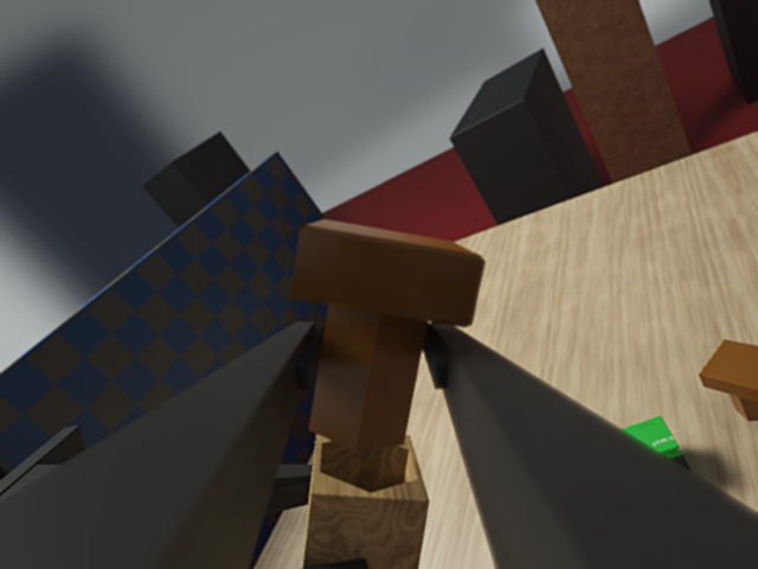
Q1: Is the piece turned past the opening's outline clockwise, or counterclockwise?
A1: clockwise

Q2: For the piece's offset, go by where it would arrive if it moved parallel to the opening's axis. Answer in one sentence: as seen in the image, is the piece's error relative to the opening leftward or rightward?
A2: Its error is leftward.

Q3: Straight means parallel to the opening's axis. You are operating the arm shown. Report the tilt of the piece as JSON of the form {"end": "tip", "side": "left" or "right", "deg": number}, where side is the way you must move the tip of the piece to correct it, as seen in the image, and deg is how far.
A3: {"end": "tip", "side": "right", "deg": 2}

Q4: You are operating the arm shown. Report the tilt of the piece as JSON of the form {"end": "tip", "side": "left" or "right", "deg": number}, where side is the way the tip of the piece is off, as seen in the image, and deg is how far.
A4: {"end": "tip", "side": "left", "deg": 2}

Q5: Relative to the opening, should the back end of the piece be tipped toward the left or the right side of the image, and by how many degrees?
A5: Toward the left side, 2 degrees
